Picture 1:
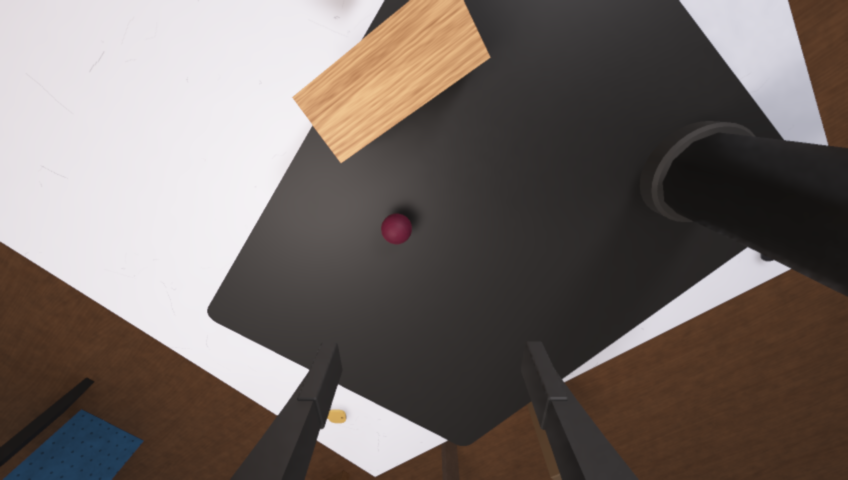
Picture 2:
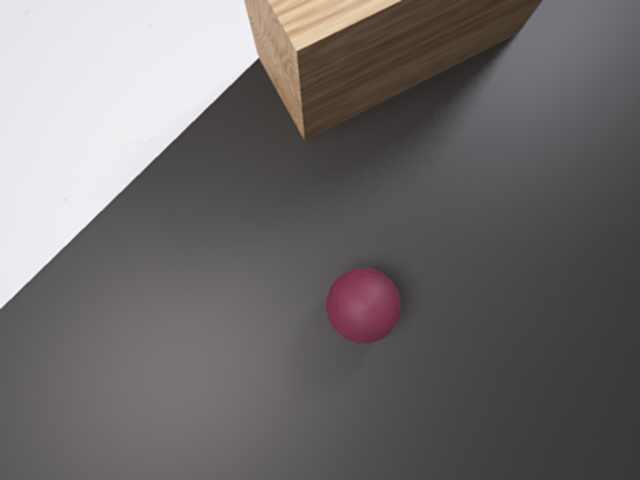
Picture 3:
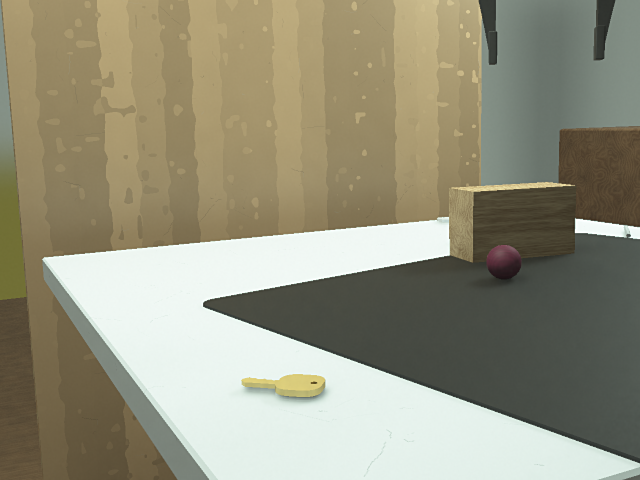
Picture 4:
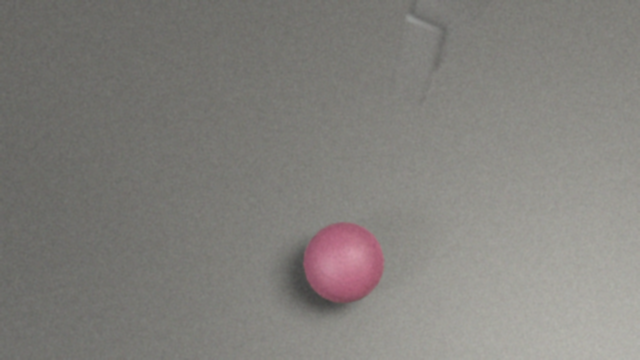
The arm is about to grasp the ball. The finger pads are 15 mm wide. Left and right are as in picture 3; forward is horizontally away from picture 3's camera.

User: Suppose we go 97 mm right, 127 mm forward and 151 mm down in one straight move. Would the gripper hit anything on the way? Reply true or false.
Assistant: true
